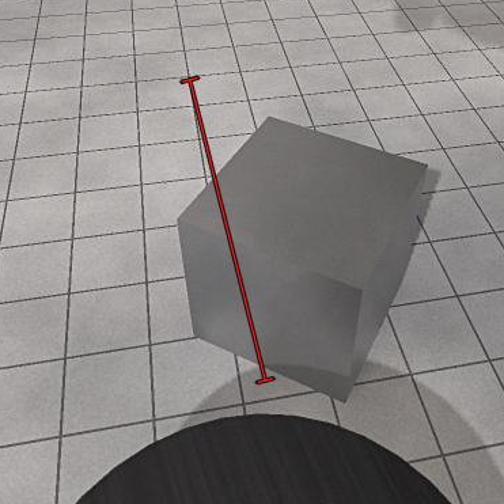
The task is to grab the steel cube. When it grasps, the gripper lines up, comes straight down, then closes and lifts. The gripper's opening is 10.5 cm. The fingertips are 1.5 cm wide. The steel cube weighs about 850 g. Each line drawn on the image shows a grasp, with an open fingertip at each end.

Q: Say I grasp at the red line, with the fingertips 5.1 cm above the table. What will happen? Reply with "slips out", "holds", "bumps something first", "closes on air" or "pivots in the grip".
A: closes on air
